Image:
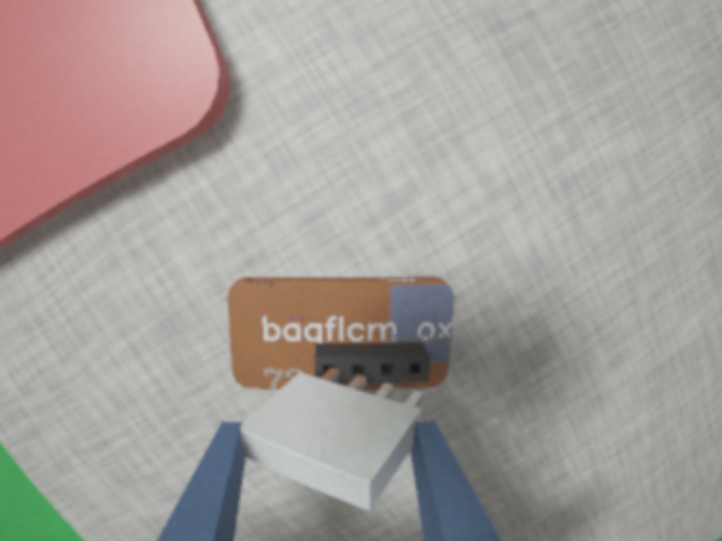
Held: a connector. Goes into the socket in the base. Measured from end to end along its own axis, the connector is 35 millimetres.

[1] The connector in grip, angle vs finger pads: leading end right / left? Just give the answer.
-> right

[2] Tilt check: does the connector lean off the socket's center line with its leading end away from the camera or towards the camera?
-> towards

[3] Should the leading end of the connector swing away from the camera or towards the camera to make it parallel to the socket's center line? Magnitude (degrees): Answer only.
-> 3.1° away

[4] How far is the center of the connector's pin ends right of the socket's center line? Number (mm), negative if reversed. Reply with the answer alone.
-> -0.1

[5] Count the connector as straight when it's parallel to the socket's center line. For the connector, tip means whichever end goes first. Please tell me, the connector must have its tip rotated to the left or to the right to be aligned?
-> To the left.

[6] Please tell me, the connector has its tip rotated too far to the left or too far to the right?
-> Too far to the right.

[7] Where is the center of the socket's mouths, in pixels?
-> [372, 370]

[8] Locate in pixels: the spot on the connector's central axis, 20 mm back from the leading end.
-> [336, 428]

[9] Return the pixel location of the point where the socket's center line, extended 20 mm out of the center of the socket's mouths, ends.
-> [380, 405]

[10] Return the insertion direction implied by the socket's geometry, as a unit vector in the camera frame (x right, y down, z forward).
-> [-0.01, -0.17, 0.98]

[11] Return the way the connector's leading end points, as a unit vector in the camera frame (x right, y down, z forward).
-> [0.51, -0.30, 0.80]

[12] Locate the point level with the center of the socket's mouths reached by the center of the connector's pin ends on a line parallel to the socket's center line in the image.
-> [372, 370]

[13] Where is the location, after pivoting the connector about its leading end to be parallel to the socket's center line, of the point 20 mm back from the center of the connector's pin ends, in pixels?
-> [383, 423]

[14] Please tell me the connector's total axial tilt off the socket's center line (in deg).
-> 33.0
